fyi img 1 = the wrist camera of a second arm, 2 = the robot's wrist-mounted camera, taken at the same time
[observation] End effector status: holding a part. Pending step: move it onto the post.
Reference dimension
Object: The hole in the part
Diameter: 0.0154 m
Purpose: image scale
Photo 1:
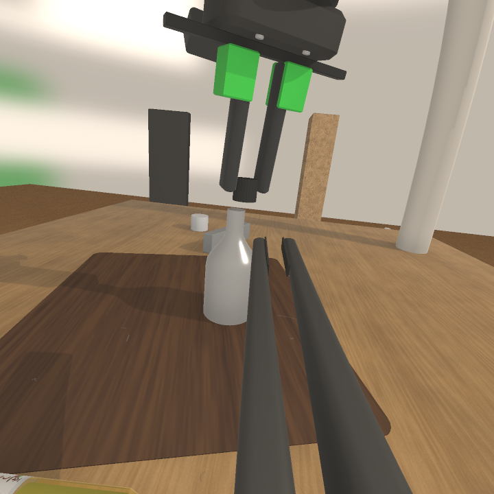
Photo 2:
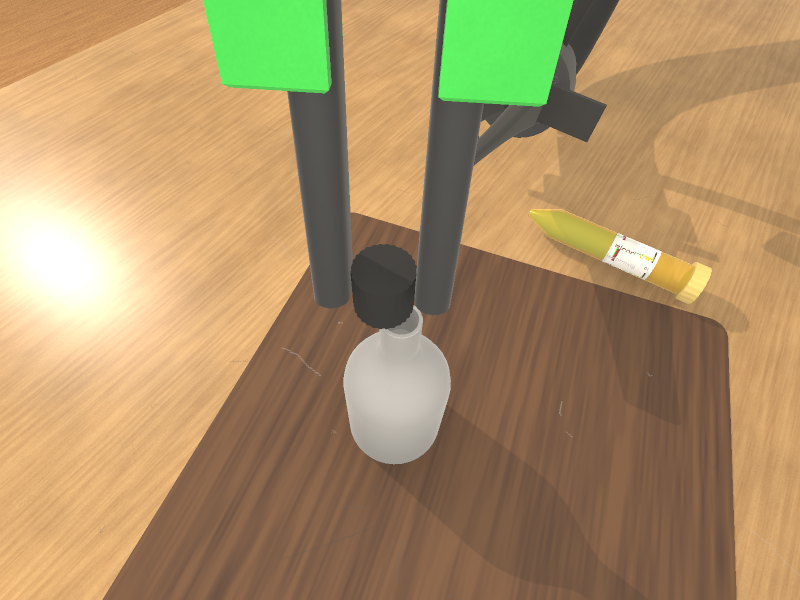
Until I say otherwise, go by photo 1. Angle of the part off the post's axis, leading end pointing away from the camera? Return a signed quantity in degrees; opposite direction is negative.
0
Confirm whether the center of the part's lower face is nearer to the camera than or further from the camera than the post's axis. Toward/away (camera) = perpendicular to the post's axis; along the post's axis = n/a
Further
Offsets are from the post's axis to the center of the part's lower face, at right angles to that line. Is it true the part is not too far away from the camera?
No
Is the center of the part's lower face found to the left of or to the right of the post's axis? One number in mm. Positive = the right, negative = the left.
+5.9
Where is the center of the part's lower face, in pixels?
(244, 200)
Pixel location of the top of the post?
(236, 209)
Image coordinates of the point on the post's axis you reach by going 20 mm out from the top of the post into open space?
(238, 184)
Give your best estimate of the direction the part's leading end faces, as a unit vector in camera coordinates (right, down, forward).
[-0.10, 0.95, 0.30]
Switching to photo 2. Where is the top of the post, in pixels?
(401, 319)
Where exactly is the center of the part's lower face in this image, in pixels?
(383, 303)
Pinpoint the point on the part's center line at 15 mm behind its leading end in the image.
(383, 275)
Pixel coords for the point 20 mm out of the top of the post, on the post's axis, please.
(403, 284)
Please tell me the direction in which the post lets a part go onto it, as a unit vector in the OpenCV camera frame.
[-0.03, 0.56, 0.83]
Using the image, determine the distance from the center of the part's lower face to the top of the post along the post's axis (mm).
7.6 mm
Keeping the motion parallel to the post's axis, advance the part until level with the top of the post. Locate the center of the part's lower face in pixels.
(383, 315)
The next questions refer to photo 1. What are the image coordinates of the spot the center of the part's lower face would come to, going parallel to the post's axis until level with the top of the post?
(243, 209)
